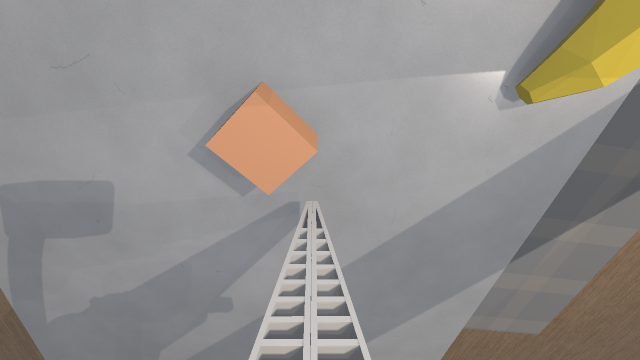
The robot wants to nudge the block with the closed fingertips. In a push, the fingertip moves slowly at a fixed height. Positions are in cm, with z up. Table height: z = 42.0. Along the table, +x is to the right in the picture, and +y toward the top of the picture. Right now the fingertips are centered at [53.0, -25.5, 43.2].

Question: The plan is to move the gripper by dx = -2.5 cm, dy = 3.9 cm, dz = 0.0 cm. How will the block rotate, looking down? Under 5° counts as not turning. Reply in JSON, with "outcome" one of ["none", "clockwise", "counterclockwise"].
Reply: {"outcome": "clockwise"}

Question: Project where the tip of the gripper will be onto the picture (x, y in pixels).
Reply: [260, 149]

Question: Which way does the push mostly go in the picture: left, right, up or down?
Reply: up

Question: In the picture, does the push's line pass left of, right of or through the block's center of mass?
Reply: Left of it

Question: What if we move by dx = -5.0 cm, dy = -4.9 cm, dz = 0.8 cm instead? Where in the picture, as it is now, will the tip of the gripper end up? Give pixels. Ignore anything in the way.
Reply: [233, 284]

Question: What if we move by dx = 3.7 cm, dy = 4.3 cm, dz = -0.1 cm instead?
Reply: [384, 141]

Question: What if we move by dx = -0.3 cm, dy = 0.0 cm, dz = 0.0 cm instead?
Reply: [307, 212]

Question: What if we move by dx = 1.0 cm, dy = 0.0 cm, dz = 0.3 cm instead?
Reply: [329, 215]

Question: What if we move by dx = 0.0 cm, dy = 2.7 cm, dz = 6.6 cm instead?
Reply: [309, 272]

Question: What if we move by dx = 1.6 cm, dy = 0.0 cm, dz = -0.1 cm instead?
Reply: [340, 211]

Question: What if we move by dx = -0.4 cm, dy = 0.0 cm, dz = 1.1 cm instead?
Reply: [303, 224]
